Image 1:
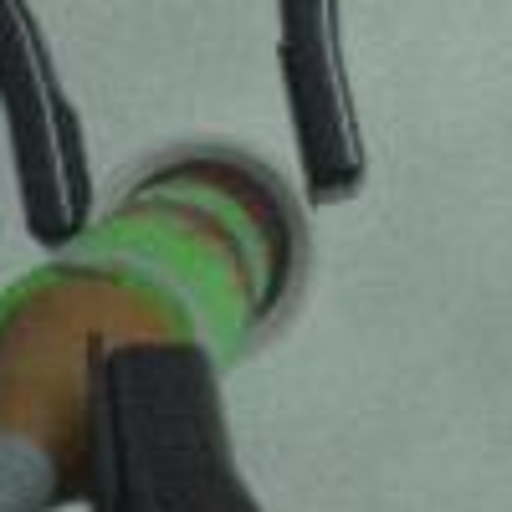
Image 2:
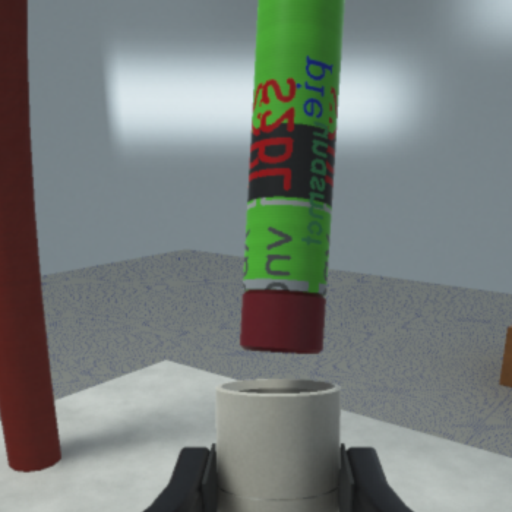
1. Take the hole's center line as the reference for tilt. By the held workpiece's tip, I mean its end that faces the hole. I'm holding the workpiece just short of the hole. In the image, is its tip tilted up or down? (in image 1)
Up
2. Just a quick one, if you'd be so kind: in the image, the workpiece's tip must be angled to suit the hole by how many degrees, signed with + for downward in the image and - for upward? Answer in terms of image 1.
+3°
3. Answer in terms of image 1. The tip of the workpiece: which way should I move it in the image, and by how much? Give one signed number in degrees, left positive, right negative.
3°
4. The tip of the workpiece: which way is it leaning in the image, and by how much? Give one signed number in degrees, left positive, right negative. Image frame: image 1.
-3°
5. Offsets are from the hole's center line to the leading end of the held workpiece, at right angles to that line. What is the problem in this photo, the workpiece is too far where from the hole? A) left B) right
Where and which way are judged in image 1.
A
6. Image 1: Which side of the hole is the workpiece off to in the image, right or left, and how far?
Left, 0.6 mm
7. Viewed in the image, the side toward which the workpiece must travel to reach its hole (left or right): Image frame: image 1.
Right
